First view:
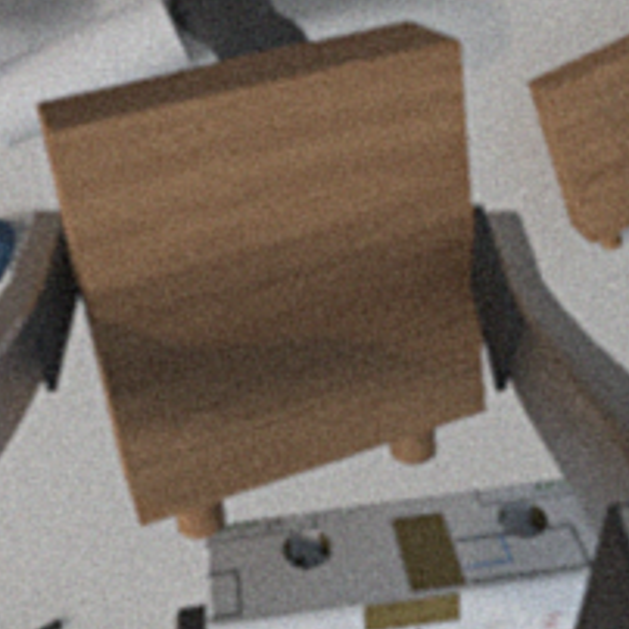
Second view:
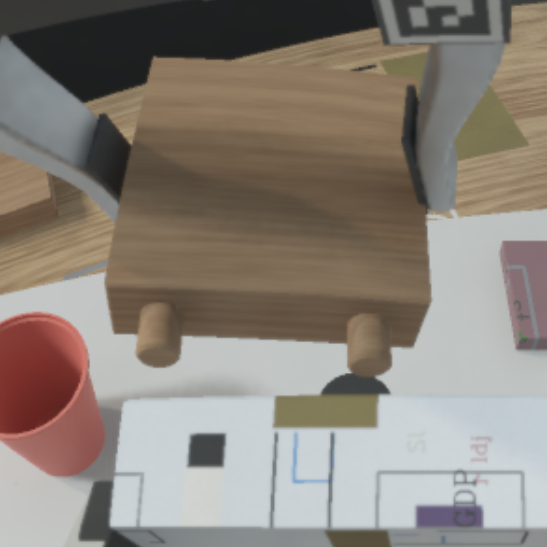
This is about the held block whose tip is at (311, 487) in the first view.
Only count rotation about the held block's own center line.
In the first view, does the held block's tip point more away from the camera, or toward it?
away
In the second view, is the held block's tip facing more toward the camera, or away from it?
toward
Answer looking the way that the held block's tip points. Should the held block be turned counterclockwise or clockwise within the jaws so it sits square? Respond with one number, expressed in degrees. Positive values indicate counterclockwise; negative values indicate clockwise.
-19
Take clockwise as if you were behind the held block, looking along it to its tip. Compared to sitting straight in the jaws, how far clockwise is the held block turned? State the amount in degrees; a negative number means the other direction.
-19
